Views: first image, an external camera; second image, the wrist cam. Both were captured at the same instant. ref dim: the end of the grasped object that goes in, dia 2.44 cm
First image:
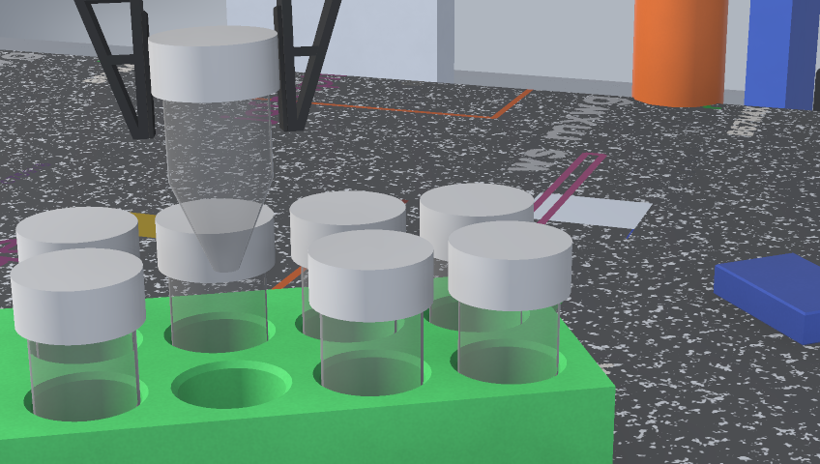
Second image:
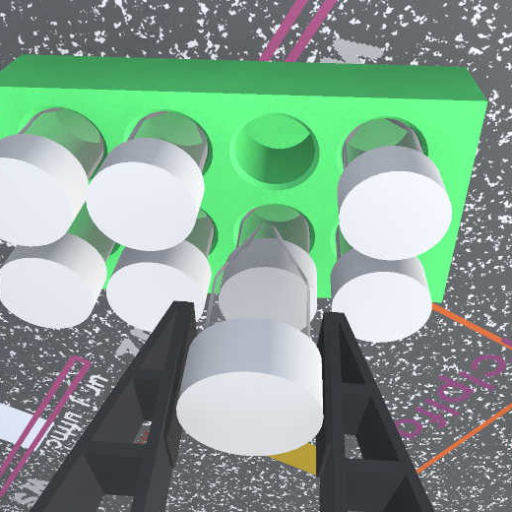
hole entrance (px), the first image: (231, 383)
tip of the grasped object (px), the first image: (226, 268)
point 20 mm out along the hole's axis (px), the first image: (228, 303)
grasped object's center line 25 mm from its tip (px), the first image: (220, 166)
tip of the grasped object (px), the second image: (266, 231)
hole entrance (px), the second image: (274, 153)
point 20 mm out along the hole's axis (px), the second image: (270, 189)
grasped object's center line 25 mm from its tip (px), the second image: (260, 299)
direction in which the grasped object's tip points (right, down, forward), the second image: [0.03, -0.55, 0.83]
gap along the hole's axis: 24.6 mm
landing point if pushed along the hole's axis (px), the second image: (272, 183)
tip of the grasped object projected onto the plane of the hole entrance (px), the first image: (230, 364)
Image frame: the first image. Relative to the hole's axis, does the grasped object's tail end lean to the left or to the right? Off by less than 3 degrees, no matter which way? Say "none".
none
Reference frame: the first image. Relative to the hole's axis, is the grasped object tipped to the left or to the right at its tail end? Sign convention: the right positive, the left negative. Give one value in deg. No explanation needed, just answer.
-1
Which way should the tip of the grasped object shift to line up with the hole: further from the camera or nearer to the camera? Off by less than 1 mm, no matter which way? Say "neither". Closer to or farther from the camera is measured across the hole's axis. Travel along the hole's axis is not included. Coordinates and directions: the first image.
nearer
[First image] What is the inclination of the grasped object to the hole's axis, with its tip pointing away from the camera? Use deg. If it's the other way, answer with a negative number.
-2
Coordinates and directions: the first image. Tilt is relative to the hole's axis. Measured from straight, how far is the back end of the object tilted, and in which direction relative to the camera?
2°, away from the camera
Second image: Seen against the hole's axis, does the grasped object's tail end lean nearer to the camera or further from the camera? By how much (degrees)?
2 degrees further
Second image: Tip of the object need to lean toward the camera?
No
